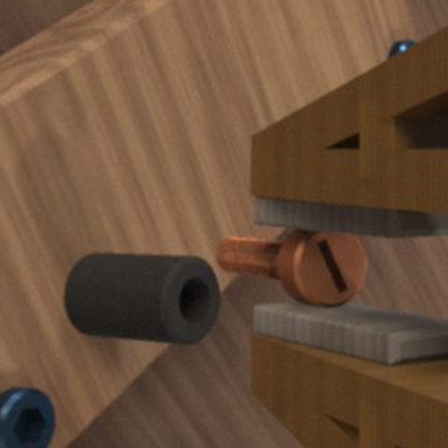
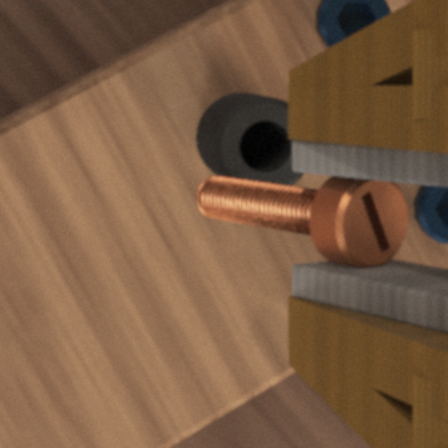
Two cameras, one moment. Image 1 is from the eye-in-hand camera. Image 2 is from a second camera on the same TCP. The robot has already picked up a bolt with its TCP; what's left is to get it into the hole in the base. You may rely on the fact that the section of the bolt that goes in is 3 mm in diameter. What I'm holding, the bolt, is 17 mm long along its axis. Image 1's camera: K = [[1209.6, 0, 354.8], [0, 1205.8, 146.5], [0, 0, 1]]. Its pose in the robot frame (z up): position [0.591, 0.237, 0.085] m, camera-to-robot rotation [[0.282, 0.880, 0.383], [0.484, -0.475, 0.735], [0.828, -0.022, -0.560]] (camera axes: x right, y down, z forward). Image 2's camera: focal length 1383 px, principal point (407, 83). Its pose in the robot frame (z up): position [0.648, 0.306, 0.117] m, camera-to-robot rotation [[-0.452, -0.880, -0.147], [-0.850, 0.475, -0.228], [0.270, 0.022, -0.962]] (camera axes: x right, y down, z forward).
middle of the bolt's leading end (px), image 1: (232, 254)
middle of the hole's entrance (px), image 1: (194, 300)
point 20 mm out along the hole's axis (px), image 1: (413, 314)
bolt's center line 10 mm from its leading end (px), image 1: (287, 261)
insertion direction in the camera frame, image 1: [-0.83, 0.02, 0.56]
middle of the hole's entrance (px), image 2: (265, 146)
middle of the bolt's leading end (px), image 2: (213, 196)
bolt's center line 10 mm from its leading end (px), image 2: (303, 210)
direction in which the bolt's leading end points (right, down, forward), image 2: [-0.67, -0.03, 0.74]
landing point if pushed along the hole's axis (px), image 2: (212, 195)
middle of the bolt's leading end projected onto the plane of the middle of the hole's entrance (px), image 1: (224, 254)

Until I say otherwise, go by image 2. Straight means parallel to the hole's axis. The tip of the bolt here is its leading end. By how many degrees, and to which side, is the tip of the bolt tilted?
26° to the left

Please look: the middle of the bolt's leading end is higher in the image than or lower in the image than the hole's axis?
lower

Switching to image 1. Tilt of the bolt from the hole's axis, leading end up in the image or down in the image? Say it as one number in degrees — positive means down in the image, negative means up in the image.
-3

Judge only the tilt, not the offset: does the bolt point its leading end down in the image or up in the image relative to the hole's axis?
up
